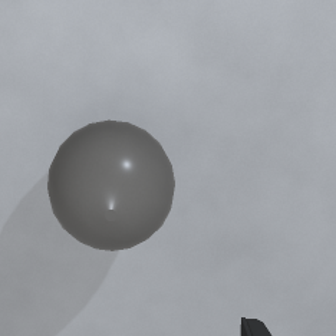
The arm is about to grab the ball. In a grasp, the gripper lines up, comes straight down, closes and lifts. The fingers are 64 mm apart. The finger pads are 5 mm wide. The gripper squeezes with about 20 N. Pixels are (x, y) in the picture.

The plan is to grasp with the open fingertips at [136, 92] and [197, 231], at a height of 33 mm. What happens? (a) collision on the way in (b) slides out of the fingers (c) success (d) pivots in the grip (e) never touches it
b
